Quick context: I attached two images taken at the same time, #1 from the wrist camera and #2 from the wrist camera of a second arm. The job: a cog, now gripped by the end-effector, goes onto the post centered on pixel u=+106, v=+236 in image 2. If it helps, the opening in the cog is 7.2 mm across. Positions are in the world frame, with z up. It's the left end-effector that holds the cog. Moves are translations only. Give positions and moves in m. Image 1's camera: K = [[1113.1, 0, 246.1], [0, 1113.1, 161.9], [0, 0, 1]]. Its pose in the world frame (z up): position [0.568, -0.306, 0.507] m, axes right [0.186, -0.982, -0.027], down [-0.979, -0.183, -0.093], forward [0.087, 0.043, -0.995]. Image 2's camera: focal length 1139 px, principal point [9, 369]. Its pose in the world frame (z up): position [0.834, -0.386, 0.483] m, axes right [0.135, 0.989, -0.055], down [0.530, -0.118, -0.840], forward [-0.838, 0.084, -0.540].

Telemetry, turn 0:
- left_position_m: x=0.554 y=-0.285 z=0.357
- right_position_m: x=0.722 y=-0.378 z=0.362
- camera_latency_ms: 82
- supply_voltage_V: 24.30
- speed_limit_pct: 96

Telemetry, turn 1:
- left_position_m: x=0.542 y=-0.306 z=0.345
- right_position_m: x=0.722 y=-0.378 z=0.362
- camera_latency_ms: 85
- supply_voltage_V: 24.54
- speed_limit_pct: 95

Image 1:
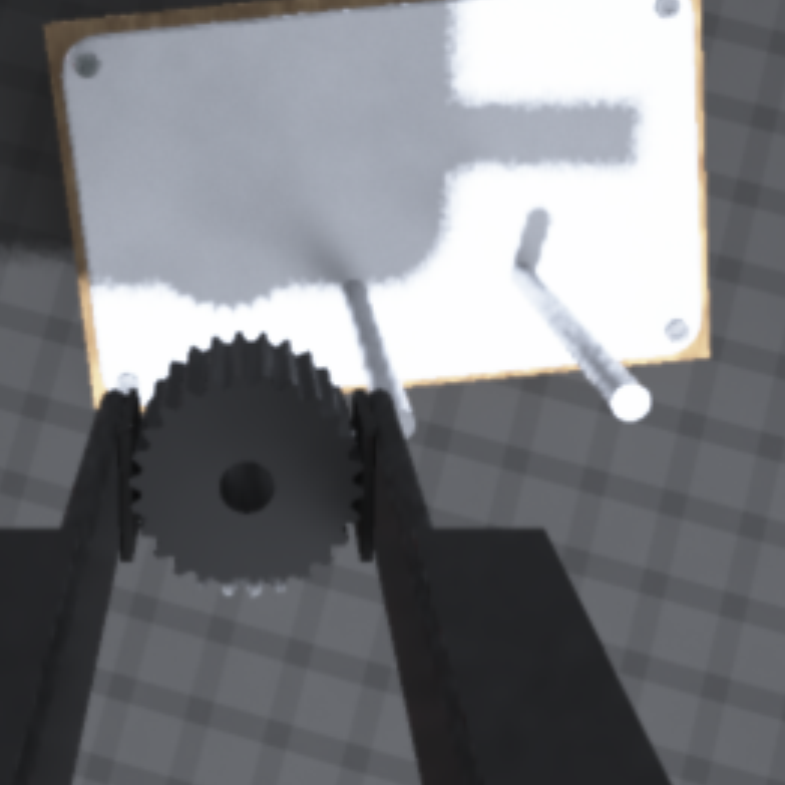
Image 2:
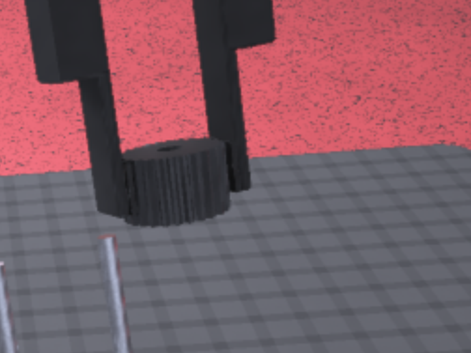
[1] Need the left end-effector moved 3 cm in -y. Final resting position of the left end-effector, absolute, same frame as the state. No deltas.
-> x=0.542 y=-0.336 z=0.345
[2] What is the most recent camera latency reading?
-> 85 ms
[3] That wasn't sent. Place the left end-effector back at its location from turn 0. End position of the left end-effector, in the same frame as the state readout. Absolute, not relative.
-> x=0.554 y=-0.285 z=0.357
